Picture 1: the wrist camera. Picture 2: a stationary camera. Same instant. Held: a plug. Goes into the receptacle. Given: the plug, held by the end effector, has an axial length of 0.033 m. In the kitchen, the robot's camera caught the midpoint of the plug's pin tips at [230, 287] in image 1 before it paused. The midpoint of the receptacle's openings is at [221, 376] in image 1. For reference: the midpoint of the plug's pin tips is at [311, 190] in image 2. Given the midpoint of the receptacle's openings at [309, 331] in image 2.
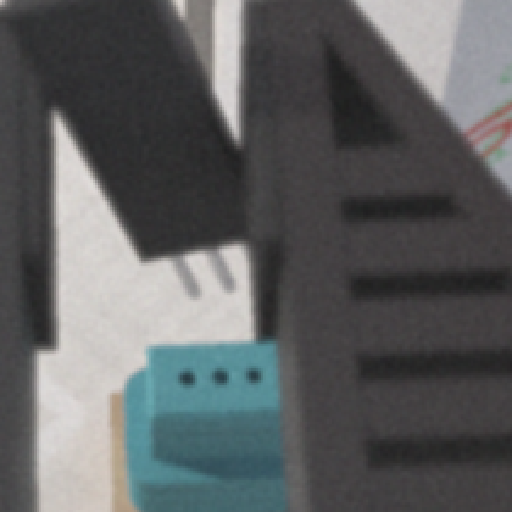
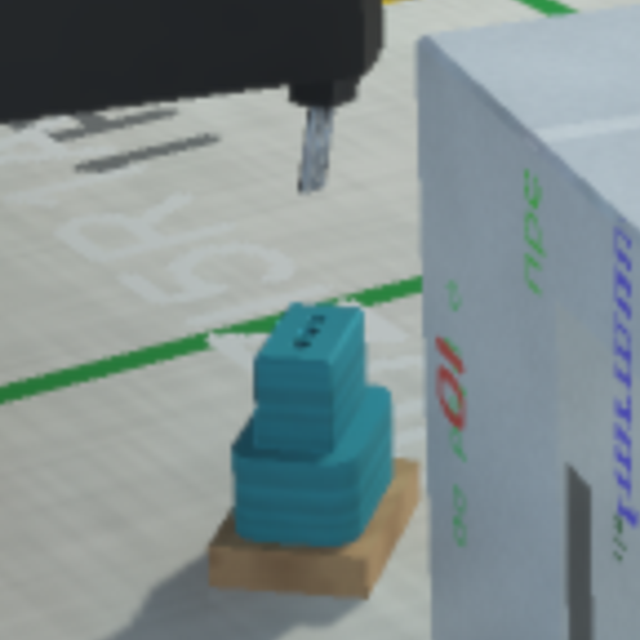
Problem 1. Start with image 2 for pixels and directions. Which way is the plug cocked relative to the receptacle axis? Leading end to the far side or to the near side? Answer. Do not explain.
near side

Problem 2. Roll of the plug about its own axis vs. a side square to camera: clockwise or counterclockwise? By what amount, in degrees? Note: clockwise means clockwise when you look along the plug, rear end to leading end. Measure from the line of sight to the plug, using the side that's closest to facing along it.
13° clockwise

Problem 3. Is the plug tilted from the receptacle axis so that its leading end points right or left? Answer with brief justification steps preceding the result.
Leading end at [311, 190]
10 mm back along its center line: [326, 66]
If it were straight, that would be at [306, 72]
The difference has a component of 20.4 px right
At about 12.77 px/mm, that's 20.4 / 12.77 = 1.6 mm
Its rear end leans asin(1.6 / 10) = 9° that way, so its leading end points left
So: left

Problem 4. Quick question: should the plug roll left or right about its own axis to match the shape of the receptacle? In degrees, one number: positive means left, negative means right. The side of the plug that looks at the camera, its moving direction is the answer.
0
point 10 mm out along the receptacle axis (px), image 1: [223, 314]
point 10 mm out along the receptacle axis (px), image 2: [304, 216]
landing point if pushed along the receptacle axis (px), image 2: [317, 334]
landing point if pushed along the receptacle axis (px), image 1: [227, 367]
